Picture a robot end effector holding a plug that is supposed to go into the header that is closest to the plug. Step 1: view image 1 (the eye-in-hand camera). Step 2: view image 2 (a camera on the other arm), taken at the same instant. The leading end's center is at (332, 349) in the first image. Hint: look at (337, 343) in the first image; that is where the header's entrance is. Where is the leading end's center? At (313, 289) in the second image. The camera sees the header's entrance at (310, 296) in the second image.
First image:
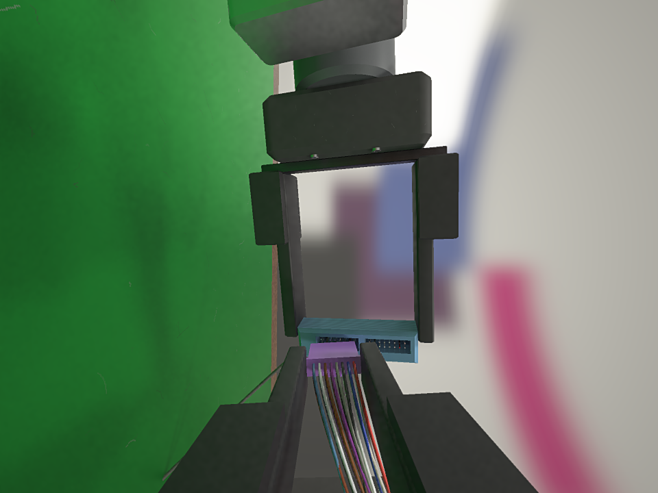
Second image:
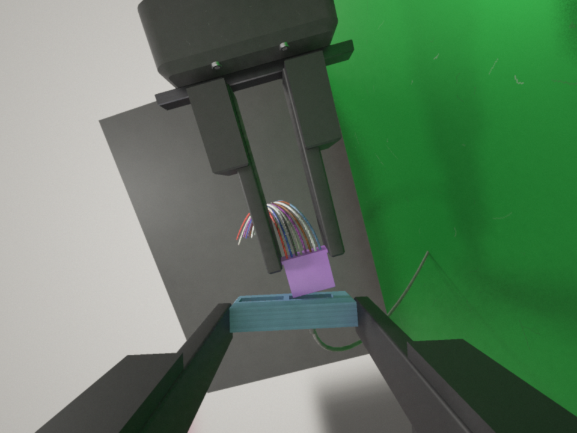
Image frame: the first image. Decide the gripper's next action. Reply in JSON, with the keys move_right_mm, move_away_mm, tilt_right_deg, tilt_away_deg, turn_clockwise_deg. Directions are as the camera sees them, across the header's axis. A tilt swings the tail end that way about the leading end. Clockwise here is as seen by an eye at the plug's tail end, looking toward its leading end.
{"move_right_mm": 1.5, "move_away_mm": -1.9, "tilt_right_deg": -7, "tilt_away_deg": 17, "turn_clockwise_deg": 0}
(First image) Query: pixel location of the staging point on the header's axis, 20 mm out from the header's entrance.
(330, 364)
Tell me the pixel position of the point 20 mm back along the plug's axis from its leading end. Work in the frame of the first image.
(333, 362)
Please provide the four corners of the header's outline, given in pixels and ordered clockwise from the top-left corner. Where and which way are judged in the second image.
(288, 295), (331, 293), (333, 297), (288, 299)
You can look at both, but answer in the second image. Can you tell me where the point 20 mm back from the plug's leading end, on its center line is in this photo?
(305, 260)
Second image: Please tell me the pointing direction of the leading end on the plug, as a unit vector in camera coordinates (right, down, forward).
[0.26, 0.95, 0.15]
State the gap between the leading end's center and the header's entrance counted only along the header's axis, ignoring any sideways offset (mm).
4 mm
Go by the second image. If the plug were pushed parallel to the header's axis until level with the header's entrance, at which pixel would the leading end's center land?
(313, 295)
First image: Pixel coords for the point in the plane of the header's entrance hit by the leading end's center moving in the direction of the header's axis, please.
(334, 345)
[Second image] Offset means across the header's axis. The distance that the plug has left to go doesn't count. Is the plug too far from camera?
Yes
